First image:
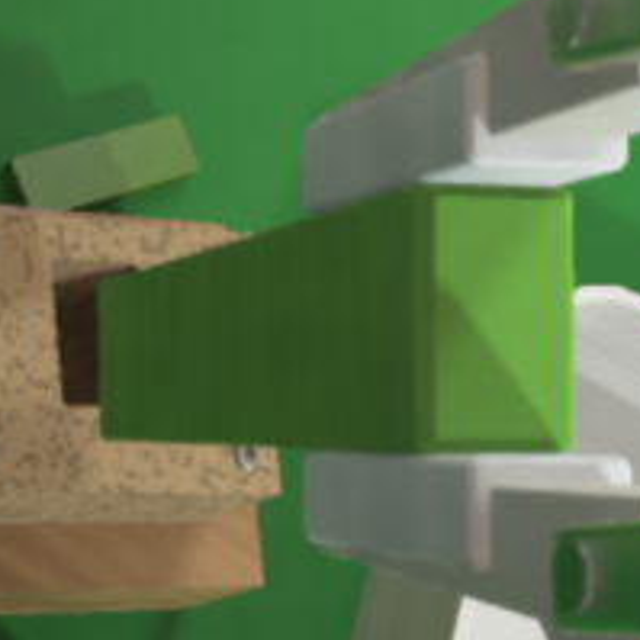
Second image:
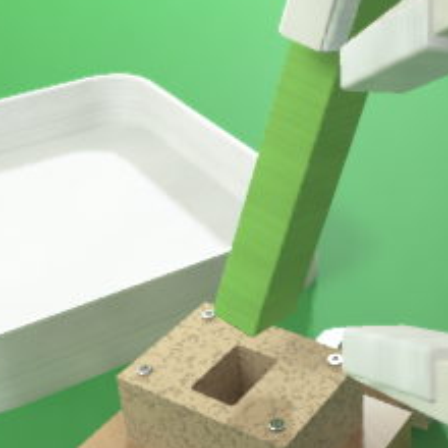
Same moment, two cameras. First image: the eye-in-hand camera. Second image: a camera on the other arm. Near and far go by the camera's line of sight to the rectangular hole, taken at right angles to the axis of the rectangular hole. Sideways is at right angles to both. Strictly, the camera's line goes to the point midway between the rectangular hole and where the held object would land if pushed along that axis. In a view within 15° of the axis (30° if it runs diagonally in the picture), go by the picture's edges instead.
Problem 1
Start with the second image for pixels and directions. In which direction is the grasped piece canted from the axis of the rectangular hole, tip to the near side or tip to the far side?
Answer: near side
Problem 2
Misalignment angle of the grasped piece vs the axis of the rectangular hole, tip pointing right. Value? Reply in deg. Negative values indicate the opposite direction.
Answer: -19
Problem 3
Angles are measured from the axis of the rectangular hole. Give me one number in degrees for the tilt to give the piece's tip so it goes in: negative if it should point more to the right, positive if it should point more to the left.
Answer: -19°
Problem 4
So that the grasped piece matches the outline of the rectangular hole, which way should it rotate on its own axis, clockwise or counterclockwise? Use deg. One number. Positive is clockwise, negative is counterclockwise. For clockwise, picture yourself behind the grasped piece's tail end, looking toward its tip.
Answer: 0
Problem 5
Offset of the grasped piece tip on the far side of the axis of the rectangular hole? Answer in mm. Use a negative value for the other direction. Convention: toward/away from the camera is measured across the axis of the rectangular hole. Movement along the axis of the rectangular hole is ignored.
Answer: 5.5
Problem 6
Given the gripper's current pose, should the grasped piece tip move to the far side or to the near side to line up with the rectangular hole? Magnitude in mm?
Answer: 5.5 mm to the near side
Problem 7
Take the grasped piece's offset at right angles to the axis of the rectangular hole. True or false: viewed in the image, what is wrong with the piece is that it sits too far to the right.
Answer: True
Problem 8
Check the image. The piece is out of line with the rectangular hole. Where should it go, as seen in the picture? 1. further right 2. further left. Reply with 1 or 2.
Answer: 2
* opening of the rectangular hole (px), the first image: (101, 333)
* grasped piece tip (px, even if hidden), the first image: (146, 361)
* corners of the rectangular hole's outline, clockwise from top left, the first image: (49, 256), (138, 263), (152, 409), (62, 406)
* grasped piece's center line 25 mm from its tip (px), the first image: (202, 354)
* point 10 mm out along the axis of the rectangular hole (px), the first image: (134, 313)
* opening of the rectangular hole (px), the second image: (235, 374)
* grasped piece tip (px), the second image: (253, 315)
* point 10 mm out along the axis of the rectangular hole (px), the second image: (232, 344)
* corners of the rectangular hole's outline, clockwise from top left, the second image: (189, 388), (236, 344), (279, 360), (233, 407)
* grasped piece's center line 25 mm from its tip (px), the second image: (279, 233)
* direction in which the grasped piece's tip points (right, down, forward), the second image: [-0.26, 0.86, 0.44]
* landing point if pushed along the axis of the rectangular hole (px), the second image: (256, 359)
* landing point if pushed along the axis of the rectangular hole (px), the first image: (96, 388)
